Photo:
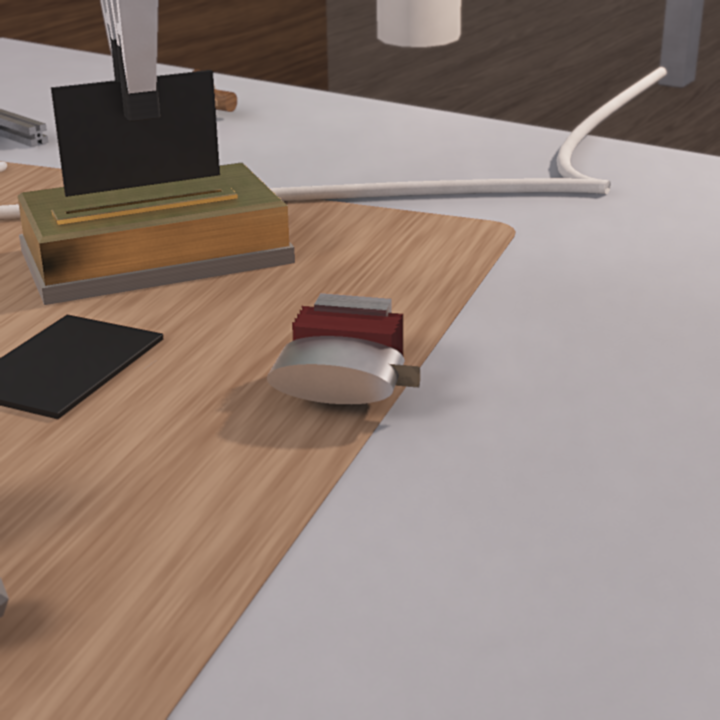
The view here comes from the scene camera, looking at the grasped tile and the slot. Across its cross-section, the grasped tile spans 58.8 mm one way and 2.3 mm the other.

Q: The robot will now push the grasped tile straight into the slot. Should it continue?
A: Yes. It's lined up and straight, so push it straight in.
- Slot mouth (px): [145, 201]
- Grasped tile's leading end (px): [144, 185]
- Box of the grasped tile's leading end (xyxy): [65, 173, 219, 197]
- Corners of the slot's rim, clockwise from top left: [65, 211], [220, 189], [222, 191], [67, 213]
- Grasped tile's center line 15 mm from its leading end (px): [140, 146]
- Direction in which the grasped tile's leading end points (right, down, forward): [0.01, 0.89, 0.46]
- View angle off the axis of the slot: 70.5°
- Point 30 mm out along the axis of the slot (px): [137, 123]
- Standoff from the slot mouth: 6 mm
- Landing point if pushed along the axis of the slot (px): [145, 201]
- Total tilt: 0.0°
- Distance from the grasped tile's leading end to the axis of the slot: 0 mm
